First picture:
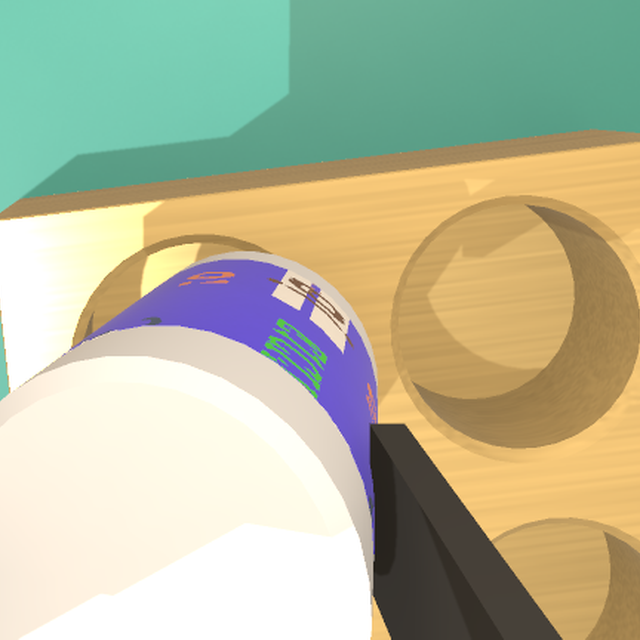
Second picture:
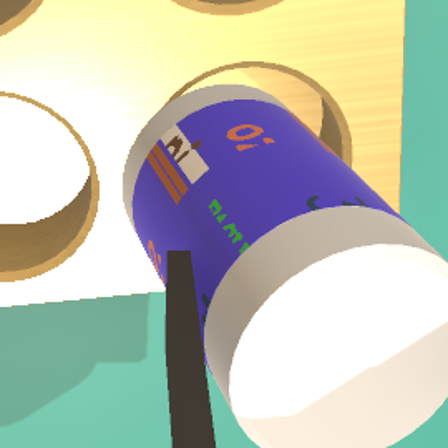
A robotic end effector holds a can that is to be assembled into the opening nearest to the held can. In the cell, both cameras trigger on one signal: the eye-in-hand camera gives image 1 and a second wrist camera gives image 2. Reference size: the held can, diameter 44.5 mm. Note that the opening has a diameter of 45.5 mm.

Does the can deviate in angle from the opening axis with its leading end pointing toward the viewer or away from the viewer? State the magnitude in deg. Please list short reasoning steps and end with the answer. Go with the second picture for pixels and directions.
Leading end at x=213, y=174
50 mm back along its center line: x=293, y=279
If it were straight, that would be at x=233, y=276
The difference has a component of 21.1 px away from the viewer
At about 4.59 px/mm, that's 21.1 / 4.59 = 4.6 mm
Its tail end leans asin(4.6 / 50) = 5° that way, so its leading end points toward the viewer
Final answer: 5° toward
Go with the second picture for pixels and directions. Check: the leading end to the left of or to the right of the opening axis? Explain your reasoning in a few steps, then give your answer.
Leading end at x=213, y=174, opening at x=247, y=165
Gap along the axis ≈ 4.9 mm
Pushed straight in, it lands at x=211, y=166
Its miss has a component of 34.8 px to the left
Scale that way ≈ 4.3 px/mm
Offset = 34.8 / 4.3 = 8.1 mm
Final answer: left
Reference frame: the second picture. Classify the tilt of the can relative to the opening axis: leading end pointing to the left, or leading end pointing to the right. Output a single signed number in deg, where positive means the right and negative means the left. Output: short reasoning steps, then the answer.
Leading end at x=213, y=174
50 mm back along its center line: x=293, y=279
If it were straight, that would be at x=233, y=276
The difference has a component of 57.1 px to the right
At about 5.31 px/mm, that's 57.1 / 5.31 = 10.8 mm
Its tail end leans asin(10.8 / 50) = 12° that way, so its leading end points to the left
Final answer: -12
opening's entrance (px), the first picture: x=203, y=368
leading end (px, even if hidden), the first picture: x=250, y=374
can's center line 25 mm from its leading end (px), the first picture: x=227, y=418
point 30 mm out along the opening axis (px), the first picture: x=211, y=426
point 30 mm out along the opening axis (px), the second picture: x=262, y=219
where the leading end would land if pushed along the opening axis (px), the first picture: x=248, y=366
